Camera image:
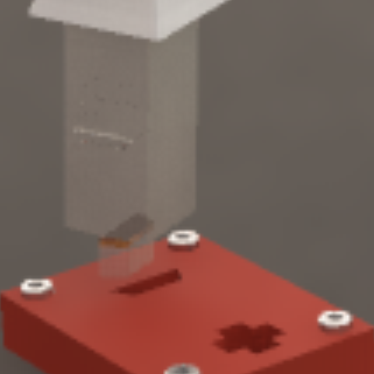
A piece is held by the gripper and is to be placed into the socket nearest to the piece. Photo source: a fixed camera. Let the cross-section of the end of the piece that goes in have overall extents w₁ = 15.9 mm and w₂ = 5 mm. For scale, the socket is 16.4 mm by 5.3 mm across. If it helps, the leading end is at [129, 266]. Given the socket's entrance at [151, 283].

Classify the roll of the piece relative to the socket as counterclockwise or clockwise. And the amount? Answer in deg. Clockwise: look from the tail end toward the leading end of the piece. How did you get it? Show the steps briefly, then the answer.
Across its leading end, its midline runs from [119, 263] to [139, 268]
Matched to the socket, that would run from [122, 262] to [136, 270]
So it's rolled about 27° counterclockwise
=> 27 deg counterclockwise

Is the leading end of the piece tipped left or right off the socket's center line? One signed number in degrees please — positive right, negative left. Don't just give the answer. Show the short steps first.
Leading end at [129, 266]
50 mm back along its center line: [131, 30]
If it were straight, that would be at [112, 30]
The difference has a component of 19.8 px right
At about 5.16 px/mm, that's 19.8 / 5.16 = 3.8 mm
Its tail end leans asin(3.8 / 50) = 4° that way, so its leading end points left
=> -4

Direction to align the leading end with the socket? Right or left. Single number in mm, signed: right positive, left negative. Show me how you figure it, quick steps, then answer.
Leading end at [129, 266], socket at [151, 283]
Gap along the axis ≈ 3.4 mm
Pushed straight in, it lands at [130, 281]
Its miss has a component of 20.4 px left
Scale that way ≈ 5.01 px/mm
Offset = 20.4 / 5.01 = 4.1 mm
=> 4.1

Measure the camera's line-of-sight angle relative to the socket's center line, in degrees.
66

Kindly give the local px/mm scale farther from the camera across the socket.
2.1

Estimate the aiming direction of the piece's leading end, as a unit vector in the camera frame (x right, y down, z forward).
[-0.01, 0.94, 0.34]

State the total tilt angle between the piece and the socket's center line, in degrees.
4
